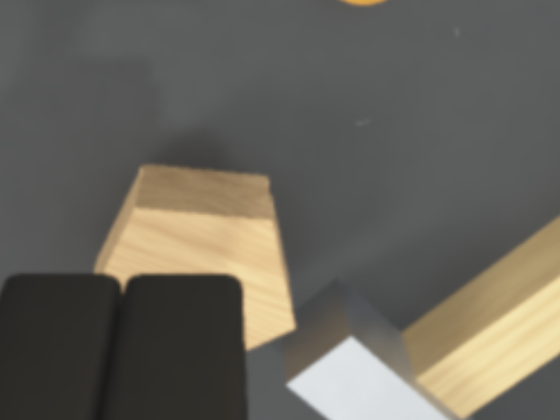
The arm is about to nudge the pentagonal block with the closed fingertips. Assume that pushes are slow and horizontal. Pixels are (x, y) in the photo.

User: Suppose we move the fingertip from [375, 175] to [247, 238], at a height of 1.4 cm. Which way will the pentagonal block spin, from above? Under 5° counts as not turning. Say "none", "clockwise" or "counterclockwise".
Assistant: none
